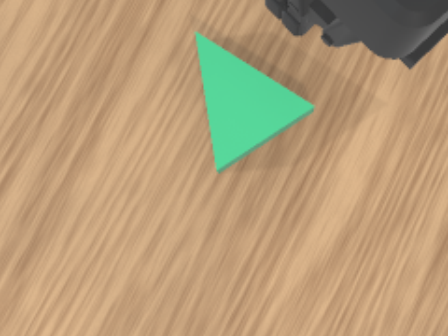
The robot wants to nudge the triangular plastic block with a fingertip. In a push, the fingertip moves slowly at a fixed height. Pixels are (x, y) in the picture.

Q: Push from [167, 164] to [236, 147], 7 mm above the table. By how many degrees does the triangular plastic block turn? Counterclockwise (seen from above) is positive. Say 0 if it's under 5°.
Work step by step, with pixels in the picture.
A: In the picture, it goes mostly right.
The center of mass is at [242, 105].
The push's line passes below the center of mass.
Pushing right, below the center of mass, turns it counterclockwise.
Answer: 31
